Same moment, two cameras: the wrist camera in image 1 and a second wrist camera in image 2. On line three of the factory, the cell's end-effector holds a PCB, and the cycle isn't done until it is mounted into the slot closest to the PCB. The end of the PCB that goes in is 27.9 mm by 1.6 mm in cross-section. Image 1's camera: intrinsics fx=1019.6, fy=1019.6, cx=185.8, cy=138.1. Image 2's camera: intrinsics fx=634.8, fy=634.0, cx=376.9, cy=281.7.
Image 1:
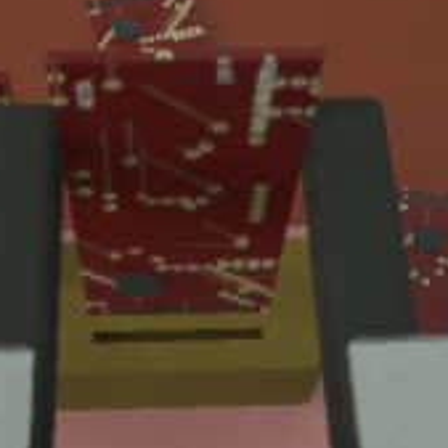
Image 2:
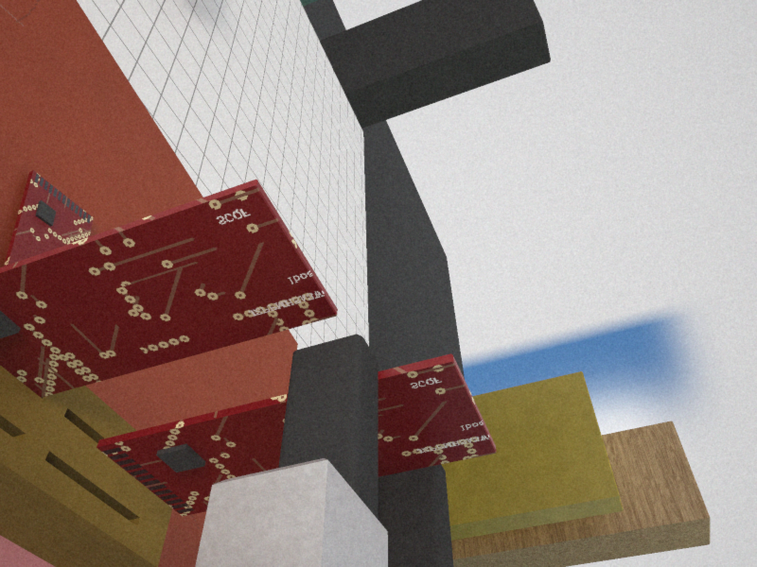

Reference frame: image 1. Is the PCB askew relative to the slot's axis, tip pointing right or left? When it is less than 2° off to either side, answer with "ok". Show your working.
Tip at (178, 310)
50 mm back along its center line: (183, 143)
If it were straight, that would be at (181, 143)
The difference has a component of 1.7 px right
At about 8.77 px/mm, that's 1.7 / 8.77 = 0.2 mm
Its back end leans asin(0.2 / 50) = 0° that way
So: ok
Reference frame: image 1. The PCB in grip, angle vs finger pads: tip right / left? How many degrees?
0°
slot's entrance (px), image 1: (178, 335)
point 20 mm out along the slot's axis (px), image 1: (179, 287)
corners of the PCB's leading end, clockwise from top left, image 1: (88, 307), (267, 303), (268, 312), (88, 316)
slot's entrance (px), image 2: (96, 491)
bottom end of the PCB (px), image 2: (142, 480)
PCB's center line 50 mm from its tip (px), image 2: (381, 428)
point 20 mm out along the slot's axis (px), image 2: (181, 472)
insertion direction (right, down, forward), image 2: [-0.93, 0.27, 0.25]
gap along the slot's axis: 11.1 mm
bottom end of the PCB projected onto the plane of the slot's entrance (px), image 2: (96, 491)
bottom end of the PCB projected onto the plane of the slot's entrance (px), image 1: (178, 335)
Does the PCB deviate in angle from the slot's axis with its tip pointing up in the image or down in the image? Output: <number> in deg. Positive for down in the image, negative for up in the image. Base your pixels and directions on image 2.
0
